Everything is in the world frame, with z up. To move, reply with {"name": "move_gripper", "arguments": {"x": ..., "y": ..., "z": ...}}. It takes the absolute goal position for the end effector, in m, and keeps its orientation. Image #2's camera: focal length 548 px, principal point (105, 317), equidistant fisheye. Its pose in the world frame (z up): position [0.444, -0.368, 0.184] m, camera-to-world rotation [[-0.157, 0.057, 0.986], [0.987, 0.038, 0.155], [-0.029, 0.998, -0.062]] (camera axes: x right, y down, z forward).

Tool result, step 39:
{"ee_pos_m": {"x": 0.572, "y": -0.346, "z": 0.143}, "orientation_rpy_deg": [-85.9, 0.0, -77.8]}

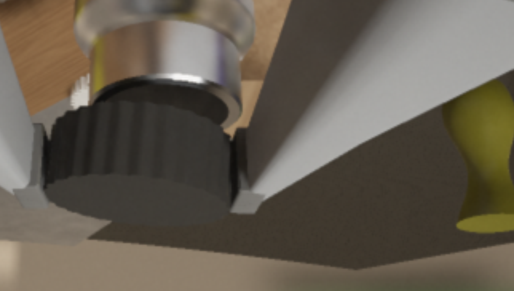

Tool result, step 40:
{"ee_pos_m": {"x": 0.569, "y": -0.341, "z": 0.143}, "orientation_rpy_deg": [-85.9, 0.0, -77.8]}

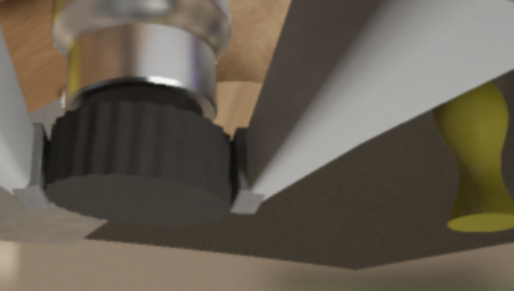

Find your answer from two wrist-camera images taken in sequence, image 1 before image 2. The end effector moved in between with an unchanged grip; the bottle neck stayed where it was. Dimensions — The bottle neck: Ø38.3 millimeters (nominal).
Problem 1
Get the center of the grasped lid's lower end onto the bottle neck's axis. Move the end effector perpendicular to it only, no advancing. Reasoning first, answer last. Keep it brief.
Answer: Now at {"x": 0.569, "y": -0.341, "z": 0.143}
Move by {"x": 0.004, "y": 0.000, "z": 0.000}
x: 0.569 + 0.004 = 0.573
y: -0.341 + 0.000 = -0.341
z: 0.143 + 0.000 = 0.143
Answer: {"name": "move_gripper", "arguments": {"x": 0.573, "y": -0.341, "z": 0.143}}
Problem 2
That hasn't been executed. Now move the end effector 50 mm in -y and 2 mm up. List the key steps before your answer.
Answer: Now at {"x": 0.569, "y": -0.341, "z": 0.143}
Move by {"x": 0.000, "y": -0.050, "z": 0.002}
x: 0.569 + 0.000 = 0.569
y: -0.341 - 0.050 = -0.391
z: 0.143 + 0.002 = 0.145
Answer: {"name": "move_gripper", "arguments": {"x": 0.569, "y": -0.391, "z": 0.145}}
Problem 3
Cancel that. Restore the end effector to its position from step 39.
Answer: {"name": "move_gripper", "arguments": {"x": 0.572, "y": -0.346, "z": 0.143}}
